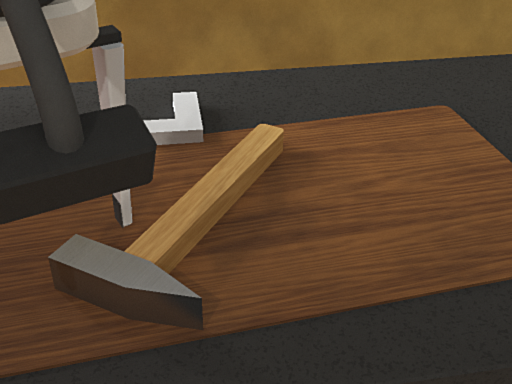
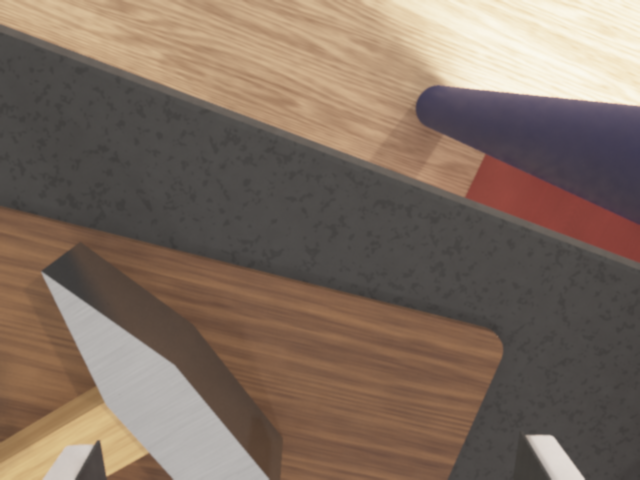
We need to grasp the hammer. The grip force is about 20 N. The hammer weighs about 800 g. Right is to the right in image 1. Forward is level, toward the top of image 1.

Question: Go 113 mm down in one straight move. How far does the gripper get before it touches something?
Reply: About 103 mm
